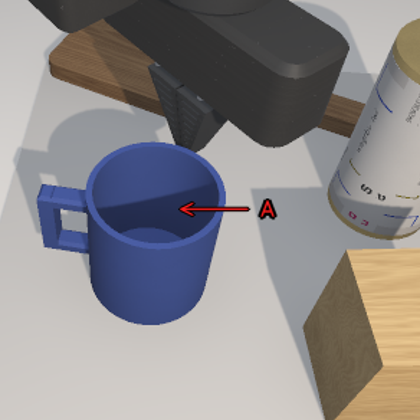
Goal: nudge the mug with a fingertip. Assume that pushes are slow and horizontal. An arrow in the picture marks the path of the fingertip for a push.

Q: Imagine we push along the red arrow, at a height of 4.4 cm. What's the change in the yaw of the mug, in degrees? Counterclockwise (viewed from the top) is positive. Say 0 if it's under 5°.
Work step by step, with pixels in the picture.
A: The push goes from [247, 209] to [181, 209].
In the picture, it goes mostly left.
The center of mass is at [140, 240]. Projected to the push's height, it's at [141, 229].
The push's line passes above the center of mass.
Pushing left, above the center of mass, turns it counterclockwise.
Answer: 20
